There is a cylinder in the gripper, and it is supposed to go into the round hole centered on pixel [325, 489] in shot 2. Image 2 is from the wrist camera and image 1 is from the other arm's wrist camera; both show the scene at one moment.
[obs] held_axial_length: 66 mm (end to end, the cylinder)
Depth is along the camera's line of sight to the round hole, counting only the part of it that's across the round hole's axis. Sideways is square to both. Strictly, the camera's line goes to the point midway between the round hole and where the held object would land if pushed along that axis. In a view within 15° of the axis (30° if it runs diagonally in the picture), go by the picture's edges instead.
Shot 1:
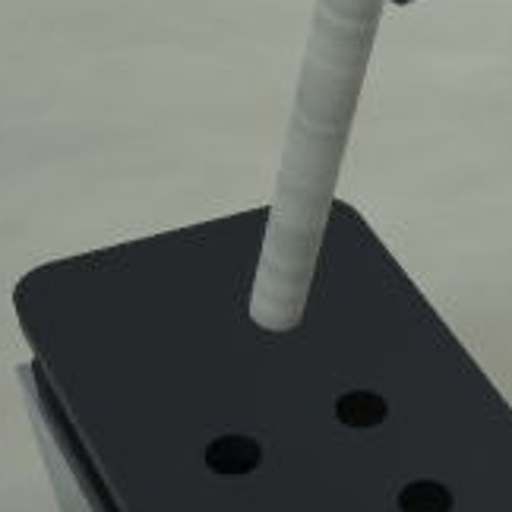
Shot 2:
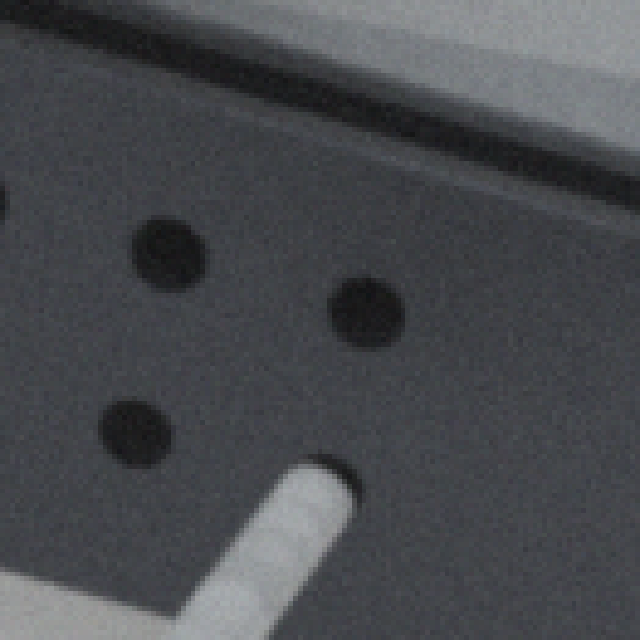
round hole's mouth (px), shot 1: (361, 409)
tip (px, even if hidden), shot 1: (275, 313)
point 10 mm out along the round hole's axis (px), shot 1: (361, 362)
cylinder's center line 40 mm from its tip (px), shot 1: (332, 76)
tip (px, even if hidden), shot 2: (317, 496)
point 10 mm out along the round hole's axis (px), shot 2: (303, 534)
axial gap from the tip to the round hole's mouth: 23 mm
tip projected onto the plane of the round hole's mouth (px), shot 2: (368, 394)
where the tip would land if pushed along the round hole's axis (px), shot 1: (282, 426)
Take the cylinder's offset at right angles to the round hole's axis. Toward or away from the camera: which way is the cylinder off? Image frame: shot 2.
Toward the camera
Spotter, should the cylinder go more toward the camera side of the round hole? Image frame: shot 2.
No
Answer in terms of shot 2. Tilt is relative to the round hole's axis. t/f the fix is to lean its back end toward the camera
true
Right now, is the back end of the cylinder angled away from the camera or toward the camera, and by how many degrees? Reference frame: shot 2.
Away from the camera, 10 degrees
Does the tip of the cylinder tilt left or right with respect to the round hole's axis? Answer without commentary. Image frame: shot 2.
right
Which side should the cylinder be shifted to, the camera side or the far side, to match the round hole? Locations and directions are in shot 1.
The far side, 3 mm.
